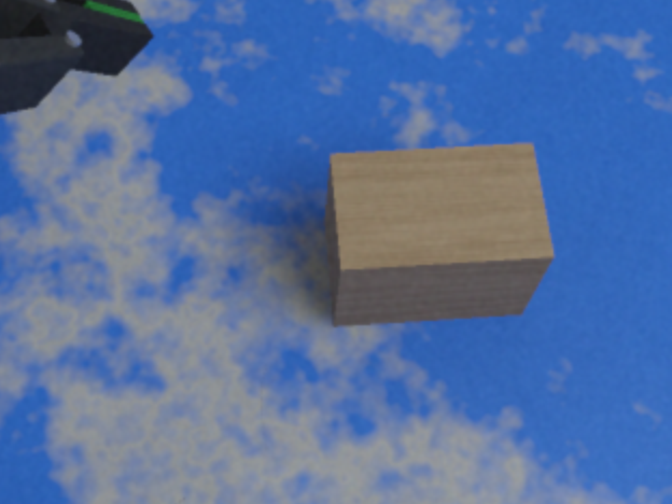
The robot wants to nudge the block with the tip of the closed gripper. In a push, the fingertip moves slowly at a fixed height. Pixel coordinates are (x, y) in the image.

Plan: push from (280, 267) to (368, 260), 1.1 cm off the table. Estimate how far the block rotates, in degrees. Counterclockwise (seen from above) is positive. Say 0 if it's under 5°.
0
